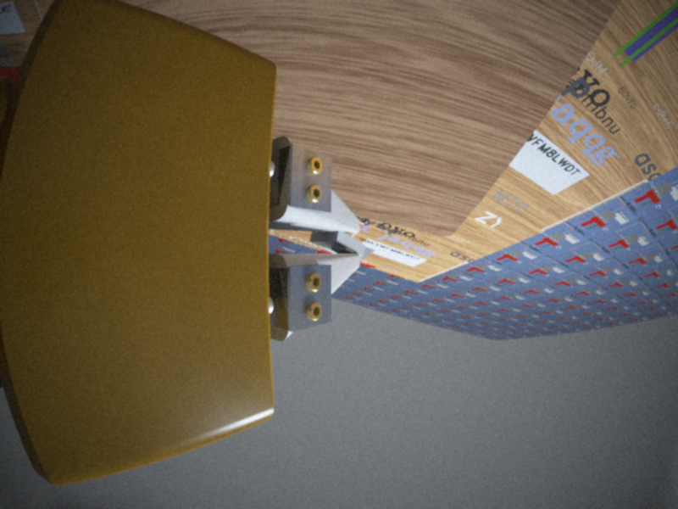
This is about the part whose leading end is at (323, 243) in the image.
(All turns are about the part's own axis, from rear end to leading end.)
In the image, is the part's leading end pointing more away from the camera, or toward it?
Away
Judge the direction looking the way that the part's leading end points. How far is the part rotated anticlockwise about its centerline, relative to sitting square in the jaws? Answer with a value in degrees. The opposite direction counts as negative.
-17
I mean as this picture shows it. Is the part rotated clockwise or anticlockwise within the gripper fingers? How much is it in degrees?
17° clockwise
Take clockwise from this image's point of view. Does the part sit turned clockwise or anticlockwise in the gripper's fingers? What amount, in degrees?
17° clockwise
